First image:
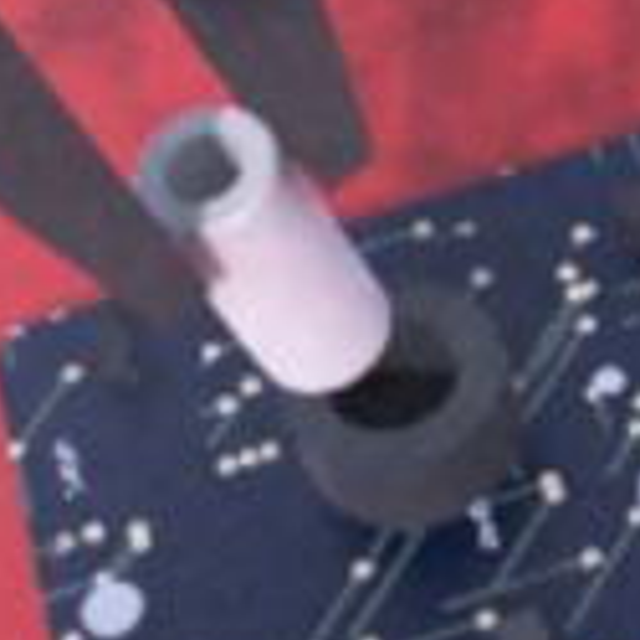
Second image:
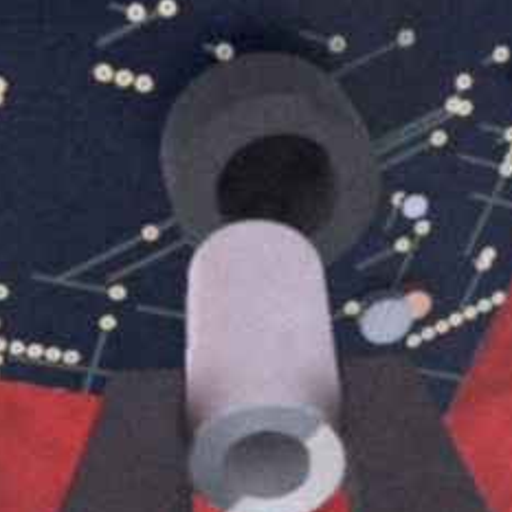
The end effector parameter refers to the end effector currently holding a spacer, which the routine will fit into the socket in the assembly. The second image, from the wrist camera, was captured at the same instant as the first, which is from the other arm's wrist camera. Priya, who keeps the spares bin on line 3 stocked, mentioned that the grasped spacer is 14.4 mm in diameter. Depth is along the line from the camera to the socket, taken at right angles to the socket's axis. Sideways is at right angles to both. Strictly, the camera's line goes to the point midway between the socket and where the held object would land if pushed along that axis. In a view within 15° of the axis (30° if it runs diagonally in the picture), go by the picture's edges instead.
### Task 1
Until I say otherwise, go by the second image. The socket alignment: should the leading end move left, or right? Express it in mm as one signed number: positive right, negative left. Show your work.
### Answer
Leading end at (256, 279), socket at (278, 192)
Gap along the axis ≈ 15.3 mm
Pushed straight in, it lands at (233, 210)
Its miss has a component of 49.1 px left
Scale that way ≈ 8.51 px/mm
Offset = 49.1 / 8.51 = 5.8 mm
Answer: 5.8
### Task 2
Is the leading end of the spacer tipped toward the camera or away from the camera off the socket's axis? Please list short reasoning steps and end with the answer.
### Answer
Leading end at (256, 279)
30 mm back along its center line: (267, 461)
If it were straight, that would be at (315, 456)
The difference has a component of 9.6 px toward the camera
At about 8.41 px/mm, that's 9.6 / 8.41 = 1.1 mm
Its tail end leans asin(1.1 / 30) = 2° that way, so its leading end points away from the camera
Answer: away
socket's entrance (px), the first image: (391, 374)
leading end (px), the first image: (323, 329)
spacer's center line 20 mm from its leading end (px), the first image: (248, 227)
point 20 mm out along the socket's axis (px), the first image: (346, 263)
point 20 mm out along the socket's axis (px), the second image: (315, 281)
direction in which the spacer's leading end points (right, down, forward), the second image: [-0.10, -0.59, 0.80]
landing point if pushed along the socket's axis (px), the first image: (359, 412)
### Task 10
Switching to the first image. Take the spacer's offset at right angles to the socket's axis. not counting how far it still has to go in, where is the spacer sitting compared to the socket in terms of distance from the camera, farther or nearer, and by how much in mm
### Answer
nearer, 3.3 mm
